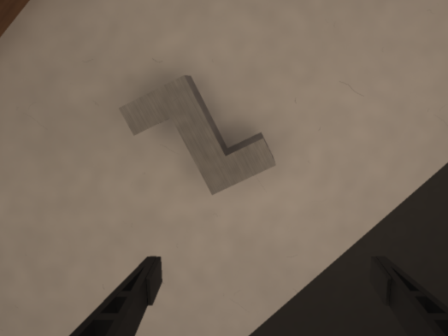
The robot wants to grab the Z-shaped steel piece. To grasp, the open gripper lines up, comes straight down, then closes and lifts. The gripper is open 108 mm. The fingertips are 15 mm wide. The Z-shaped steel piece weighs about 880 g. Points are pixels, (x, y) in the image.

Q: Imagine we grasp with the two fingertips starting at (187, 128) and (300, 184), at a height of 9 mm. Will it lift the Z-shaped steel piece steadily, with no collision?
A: No
